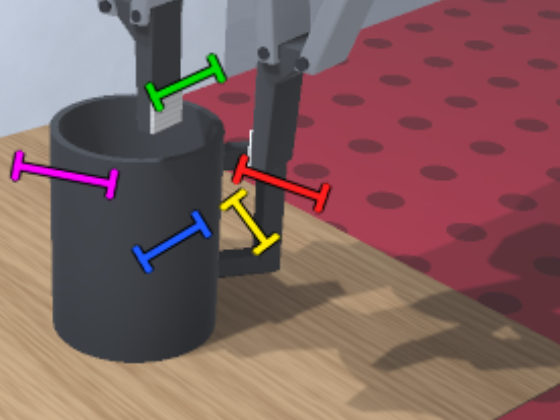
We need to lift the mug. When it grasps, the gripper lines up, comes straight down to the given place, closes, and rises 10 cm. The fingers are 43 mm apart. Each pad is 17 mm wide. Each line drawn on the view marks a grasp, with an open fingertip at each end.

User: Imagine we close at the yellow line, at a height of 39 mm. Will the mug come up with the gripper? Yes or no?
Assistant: Yes
